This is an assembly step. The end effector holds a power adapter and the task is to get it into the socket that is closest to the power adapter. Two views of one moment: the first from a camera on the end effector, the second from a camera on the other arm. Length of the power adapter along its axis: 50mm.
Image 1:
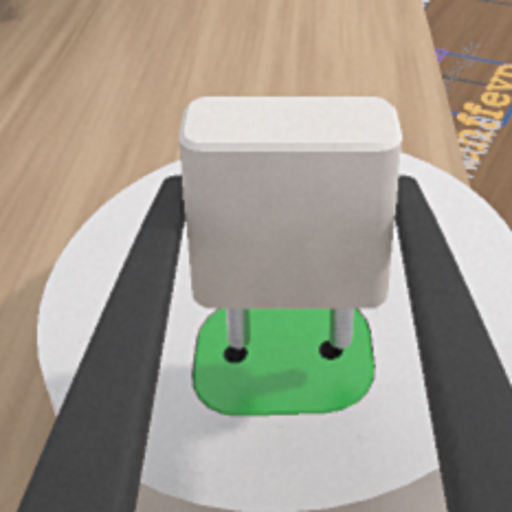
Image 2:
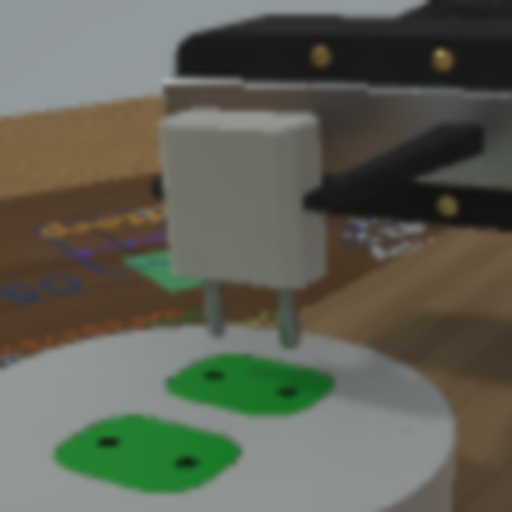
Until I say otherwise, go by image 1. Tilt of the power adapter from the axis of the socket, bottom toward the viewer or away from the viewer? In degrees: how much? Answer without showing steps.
0.3 degrees away
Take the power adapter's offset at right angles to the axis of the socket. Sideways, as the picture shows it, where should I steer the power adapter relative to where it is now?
Further left
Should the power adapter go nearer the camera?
No
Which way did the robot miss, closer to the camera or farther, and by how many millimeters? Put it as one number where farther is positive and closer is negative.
-4.7 mm
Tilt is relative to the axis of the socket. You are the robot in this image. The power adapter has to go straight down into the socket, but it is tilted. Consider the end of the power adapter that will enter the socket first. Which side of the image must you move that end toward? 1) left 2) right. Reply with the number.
2
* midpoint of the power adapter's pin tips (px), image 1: [289, 340]
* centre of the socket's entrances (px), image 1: [283, 351]
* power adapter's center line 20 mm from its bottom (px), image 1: [289, 261]
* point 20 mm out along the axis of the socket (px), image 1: [276, 277]
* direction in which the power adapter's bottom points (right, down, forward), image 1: [0.00, 0.87, 0.49]
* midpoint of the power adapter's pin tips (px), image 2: [253, 340]
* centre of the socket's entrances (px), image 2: [250, 383]
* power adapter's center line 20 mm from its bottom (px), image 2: [246, 253]
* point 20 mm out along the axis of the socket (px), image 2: [248, 298]
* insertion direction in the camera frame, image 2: [0.01, 0.92, 0.39]
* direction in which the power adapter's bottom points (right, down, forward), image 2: [0.06, 0.93, 0.36]
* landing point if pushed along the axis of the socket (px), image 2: [254, 375]
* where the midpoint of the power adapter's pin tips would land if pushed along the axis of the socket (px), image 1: [292, 370]
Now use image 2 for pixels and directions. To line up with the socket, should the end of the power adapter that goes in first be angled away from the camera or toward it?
away
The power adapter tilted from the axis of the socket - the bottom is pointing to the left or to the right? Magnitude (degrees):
2.8 degrees right
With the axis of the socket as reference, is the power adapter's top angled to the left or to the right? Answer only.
left
